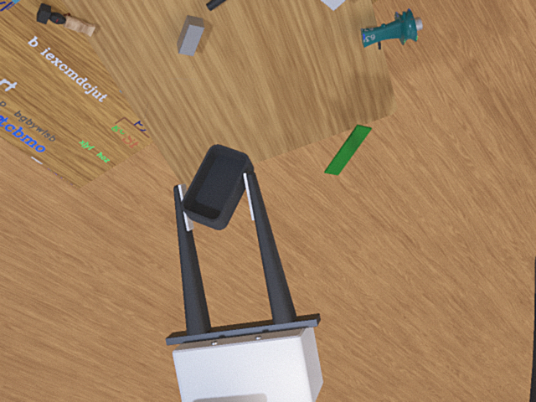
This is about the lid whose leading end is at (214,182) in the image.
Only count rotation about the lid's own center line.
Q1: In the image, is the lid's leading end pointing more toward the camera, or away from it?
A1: Toward
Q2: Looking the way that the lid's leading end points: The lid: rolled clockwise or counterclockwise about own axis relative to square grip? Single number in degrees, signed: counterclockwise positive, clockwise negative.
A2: 29
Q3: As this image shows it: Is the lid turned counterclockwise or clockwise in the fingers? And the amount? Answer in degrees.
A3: 29° clockwise
